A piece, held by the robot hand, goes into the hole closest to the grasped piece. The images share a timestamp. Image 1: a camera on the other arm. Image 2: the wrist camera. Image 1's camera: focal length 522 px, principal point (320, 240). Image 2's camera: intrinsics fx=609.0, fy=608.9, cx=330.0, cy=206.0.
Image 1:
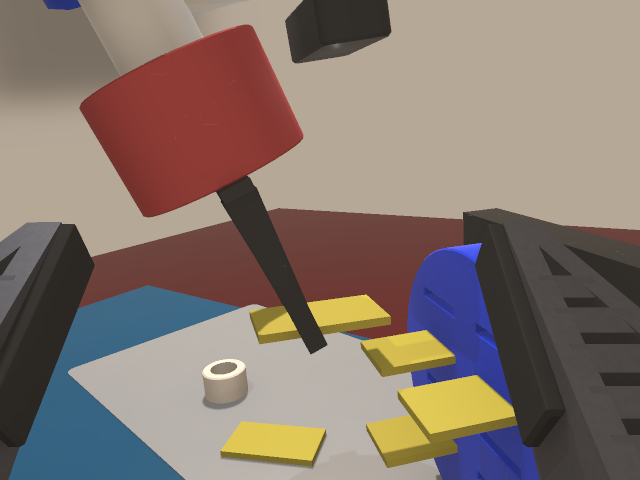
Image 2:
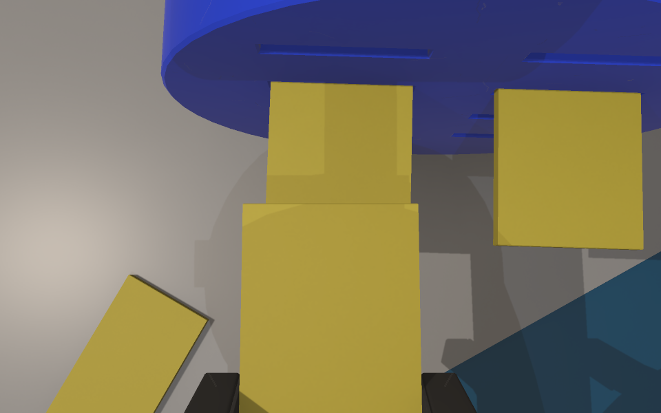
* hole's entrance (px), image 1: (437, 300)
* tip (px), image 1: (378, 308)
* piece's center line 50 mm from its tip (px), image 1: (288, 321)
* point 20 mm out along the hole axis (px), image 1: (404, 306)
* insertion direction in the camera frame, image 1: [0.97, -0.12, 0.20]
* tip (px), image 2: (330, 204)
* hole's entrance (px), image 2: (344, 51)
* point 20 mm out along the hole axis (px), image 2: (341, 140)
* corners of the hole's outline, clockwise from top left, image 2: (257, 45), (431, 50), (427, 58), (260, 52)
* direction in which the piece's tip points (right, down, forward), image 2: [0.00, -0.99, 0.12]
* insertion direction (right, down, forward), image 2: [0.03, -0.99, 0.10]
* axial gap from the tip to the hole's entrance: 34.2 mm
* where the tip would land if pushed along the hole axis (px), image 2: (335, 50)
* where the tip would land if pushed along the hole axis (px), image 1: (436, 299)
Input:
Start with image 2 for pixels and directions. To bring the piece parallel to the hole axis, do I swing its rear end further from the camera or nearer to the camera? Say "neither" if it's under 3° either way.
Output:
neither
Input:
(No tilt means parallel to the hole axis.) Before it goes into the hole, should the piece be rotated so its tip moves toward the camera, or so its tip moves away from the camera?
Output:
It should be rotated so its tip moves toward the camera.
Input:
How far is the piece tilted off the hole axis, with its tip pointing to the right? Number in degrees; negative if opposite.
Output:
-2
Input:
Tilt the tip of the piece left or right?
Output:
Right
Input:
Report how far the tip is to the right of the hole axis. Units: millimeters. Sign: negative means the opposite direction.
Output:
-1.9
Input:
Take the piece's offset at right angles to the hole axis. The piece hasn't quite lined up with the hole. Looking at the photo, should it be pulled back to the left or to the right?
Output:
It should be pulled back to the right.
